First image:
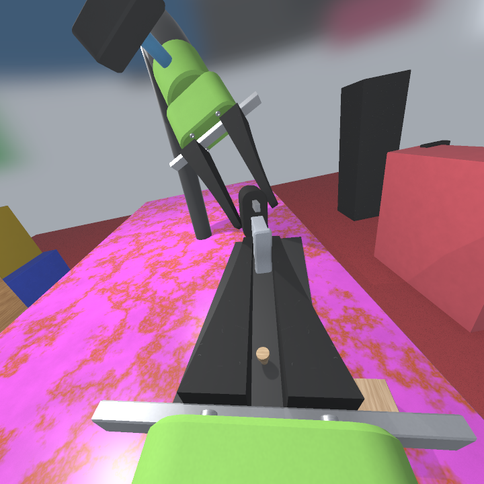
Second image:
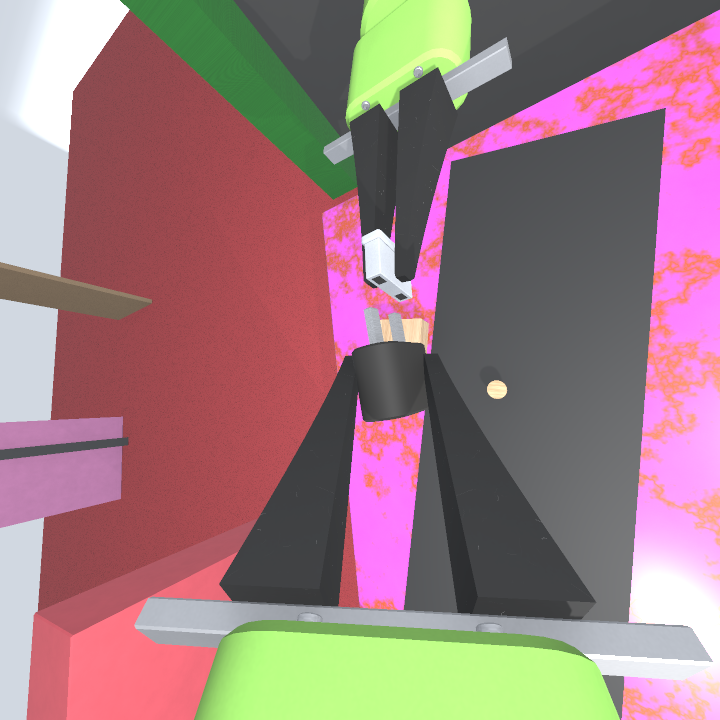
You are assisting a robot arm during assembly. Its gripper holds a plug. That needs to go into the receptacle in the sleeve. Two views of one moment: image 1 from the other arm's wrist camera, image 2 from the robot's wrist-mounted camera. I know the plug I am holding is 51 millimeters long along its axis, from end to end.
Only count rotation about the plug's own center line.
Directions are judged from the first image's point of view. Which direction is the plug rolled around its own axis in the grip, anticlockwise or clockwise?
Clockwise
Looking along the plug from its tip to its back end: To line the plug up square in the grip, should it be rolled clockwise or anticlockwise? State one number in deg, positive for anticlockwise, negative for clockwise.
31
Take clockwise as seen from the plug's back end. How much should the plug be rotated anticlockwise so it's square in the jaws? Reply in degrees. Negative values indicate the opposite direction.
-31
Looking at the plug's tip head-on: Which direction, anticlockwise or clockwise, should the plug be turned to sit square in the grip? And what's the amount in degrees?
31° anticlockwise
